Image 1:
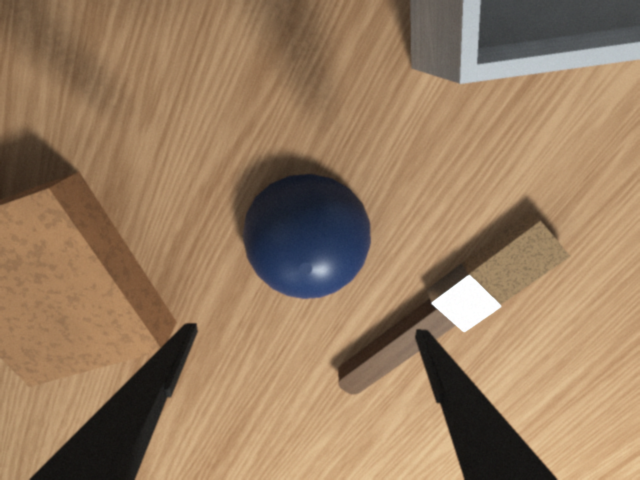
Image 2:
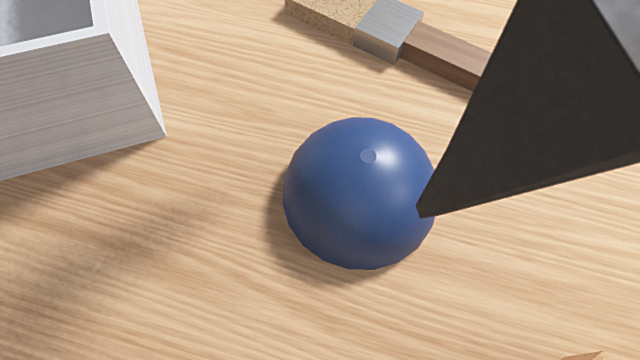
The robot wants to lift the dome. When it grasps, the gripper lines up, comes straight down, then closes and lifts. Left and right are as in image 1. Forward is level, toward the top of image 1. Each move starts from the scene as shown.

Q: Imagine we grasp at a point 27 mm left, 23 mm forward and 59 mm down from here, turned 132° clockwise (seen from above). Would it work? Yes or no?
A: No

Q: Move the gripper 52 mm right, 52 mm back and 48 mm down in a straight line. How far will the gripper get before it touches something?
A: All the way

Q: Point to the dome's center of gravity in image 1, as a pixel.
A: (306, 246)

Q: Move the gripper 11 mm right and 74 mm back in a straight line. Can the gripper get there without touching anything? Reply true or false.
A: true
